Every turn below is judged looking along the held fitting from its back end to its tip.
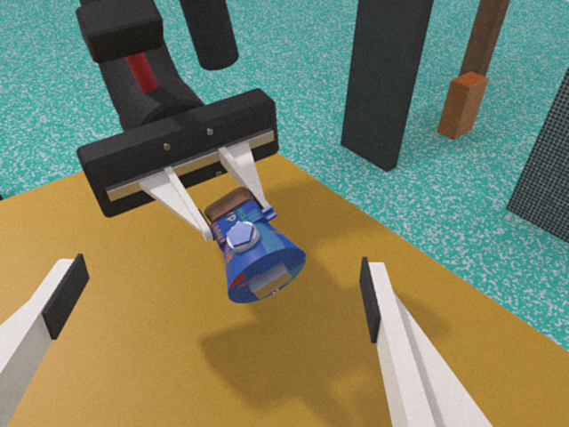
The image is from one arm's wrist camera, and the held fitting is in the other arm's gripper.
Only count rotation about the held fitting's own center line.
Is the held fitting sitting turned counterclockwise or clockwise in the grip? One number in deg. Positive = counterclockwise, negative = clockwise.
-19
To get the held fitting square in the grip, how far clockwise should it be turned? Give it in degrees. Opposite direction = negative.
-19
